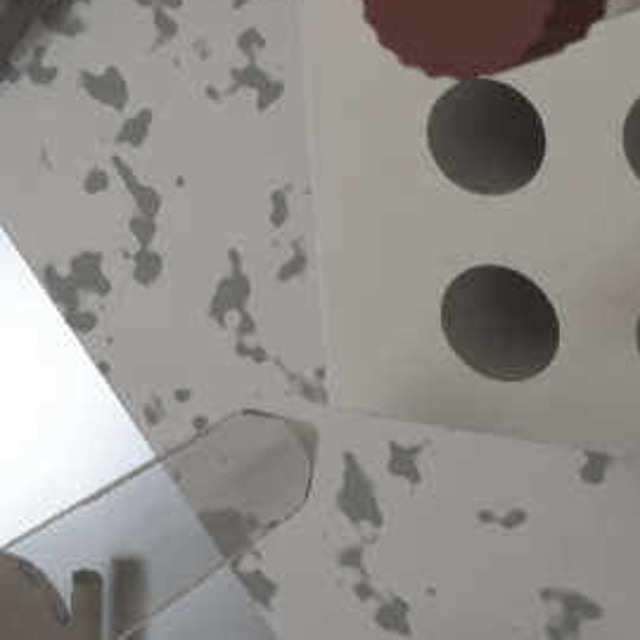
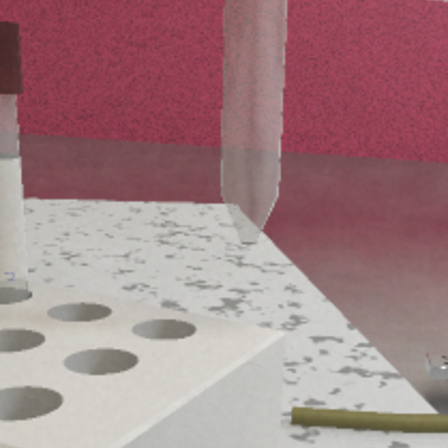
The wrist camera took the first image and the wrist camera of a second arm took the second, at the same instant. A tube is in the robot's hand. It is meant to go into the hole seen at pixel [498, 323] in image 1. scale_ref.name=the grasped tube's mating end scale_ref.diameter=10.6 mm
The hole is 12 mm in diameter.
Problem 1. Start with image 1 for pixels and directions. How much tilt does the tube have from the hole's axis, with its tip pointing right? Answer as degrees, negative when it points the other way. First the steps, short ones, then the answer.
Tip at x=307, y=433
30 mm back along its center line: x=139, y=542
If it were straight, that would be at x=139, y=542
The difference has a component of 0.0 px left
At about 10.8 px/mm, that's 0.0 / 10.8 = 0.0 mm
Its rear end leans asin(0.0 / 30) = 0° that way
Answer: 0

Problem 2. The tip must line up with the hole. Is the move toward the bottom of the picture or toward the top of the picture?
up
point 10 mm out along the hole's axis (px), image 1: x=459, y=349
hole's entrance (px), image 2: x=164, y=329
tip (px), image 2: x=248, y=243
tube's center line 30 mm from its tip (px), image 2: x=253, y=76
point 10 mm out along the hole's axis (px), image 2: x=164, y=279
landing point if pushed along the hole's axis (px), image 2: x=245, y=329
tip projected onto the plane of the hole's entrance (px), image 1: x=382, y=384
